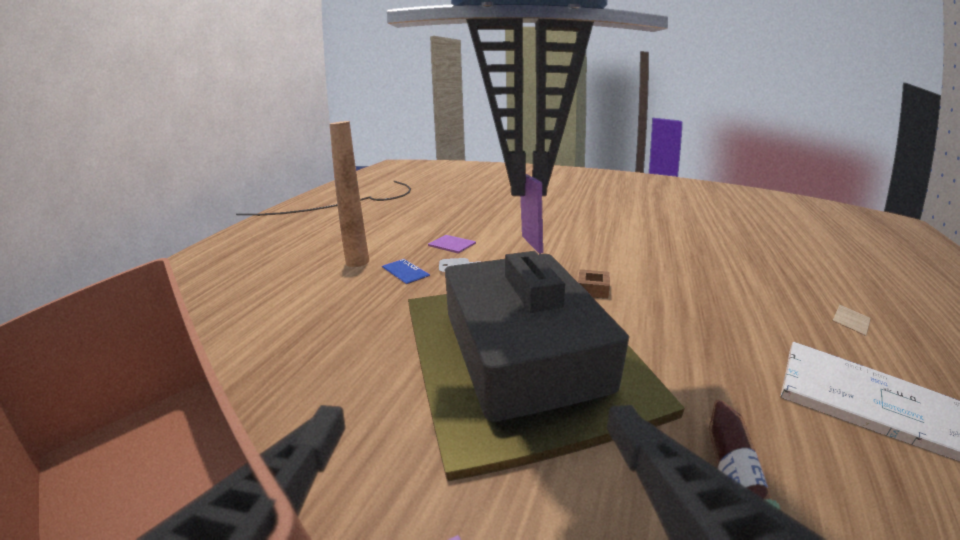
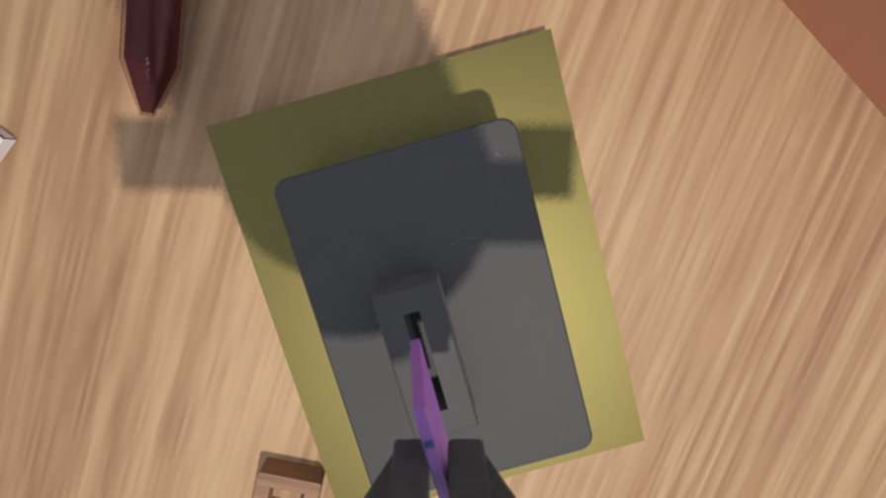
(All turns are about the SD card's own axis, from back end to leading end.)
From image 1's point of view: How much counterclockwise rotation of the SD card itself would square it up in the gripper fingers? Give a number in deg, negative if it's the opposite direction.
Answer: -15

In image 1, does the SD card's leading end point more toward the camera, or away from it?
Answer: Away

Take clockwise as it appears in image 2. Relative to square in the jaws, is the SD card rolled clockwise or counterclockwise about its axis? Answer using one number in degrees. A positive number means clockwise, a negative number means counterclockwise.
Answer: -15

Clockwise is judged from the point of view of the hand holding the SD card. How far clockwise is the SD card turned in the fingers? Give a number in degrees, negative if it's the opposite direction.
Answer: -15

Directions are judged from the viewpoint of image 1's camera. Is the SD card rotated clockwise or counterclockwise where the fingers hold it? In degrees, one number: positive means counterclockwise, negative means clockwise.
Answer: 15
